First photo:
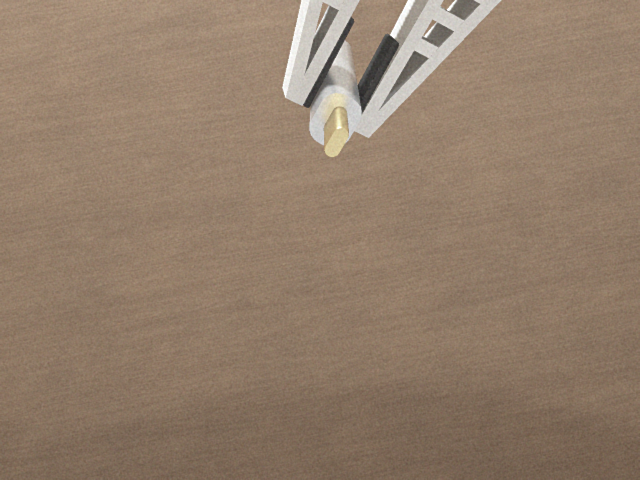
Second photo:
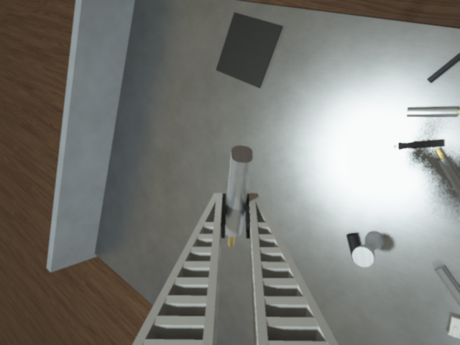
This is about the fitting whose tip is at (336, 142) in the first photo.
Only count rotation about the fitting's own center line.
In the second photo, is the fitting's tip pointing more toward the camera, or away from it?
away
